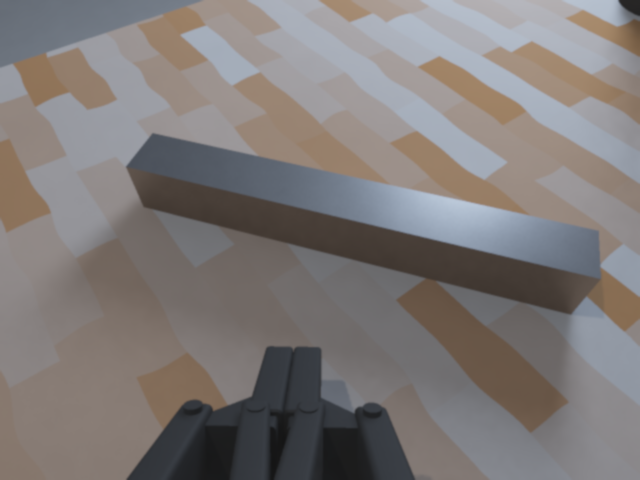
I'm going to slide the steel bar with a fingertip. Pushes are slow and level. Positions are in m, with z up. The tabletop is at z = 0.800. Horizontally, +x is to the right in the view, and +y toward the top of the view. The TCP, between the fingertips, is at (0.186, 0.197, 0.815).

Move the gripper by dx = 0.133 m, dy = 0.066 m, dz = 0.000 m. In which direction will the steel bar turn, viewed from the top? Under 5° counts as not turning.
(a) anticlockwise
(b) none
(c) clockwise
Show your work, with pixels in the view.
The push goes from (293, 373) to (628, 215).
In the view, it goes mostly right.
The center of mass is at (347, 217).
The push's line passes below the center of mass.
Pushing right, below the center of mass, turns it counterclockwise.
Answer: a
